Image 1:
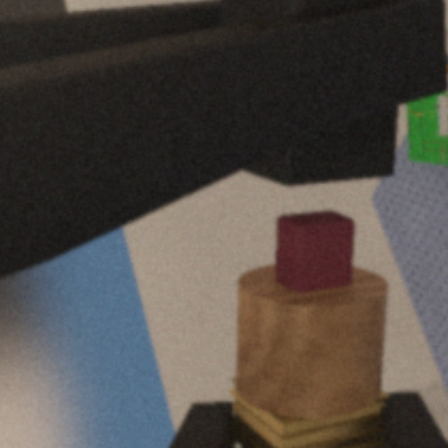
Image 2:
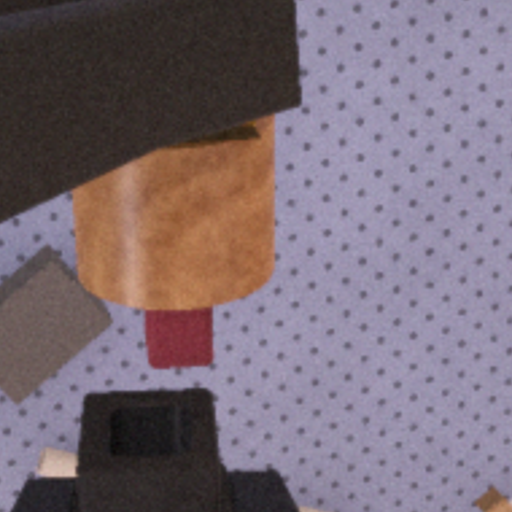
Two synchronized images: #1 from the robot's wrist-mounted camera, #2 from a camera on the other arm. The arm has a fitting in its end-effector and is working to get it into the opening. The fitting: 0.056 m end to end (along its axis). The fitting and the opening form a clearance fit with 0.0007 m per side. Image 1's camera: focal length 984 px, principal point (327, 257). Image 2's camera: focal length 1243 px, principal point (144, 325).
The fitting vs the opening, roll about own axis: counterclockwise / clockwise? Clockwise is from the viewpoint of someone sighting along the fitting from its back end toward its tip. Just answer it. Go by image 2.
Counterclockwise
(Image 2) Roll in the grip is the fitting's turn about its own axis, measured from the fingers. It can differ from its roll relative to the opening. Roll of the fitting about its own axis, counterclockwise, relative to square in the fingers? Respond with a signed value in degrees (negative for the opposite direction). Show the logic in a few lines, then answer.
Across its tip, its midline runs from (148, 350) to (208, 346)
Square in the fingers, that would run from (153, 356) to (203, 340)
So it's rolled about 30° clockwise
Answer: -30
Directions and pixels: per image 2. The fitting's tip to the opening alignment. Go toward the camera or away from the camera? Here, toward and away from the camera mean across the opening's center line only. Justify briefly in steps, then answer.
Image 2: tip at (178, 348), opening at (148, 427)
Image 1: tip at (316, 217), opening at (311, 171)
Let g be the gap along the axis, d the offset away from image 2's camera, and s the offset to the right in image 2
s ≈ 3.9 mm
In image 2 it looks 9.0 mm out along the axis: 0.87 g + 0.5 d - 0.01 s = 9.0
In image 1 it looks 1.1 mm across the axis (right is positive): 0.83 d - 0.56 s = 1.1
Solving: g = 8.1 mm, d = 4.0 mm
Answer: Toward
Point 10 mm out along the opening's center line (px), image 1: (308, 238)
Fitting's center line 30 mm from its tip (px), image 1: (308, 399)
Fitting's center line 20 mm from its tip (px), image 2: (172, 186)
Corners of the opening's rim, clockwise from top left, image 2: (111, 403), (185, 401), (187, 452), (108, 455)
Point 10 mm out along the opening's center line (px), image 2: (144, 351)
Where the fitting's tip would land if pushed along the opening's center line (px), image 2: (180, 409)
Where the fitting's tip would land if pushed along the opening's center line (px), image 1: (318, 164)
